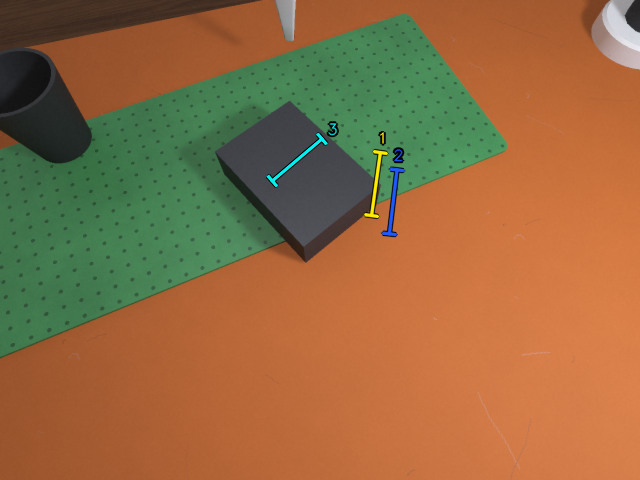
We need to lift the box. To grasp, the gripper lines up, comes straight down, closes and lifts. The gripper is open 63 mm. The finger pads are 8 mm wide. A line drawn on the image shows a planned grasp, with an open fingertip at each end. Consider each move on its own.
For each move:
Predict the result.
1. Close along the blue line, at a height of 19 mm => The fingers miss it, and close on air.
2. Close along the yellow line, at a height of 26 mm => It slips out as the fingers close.
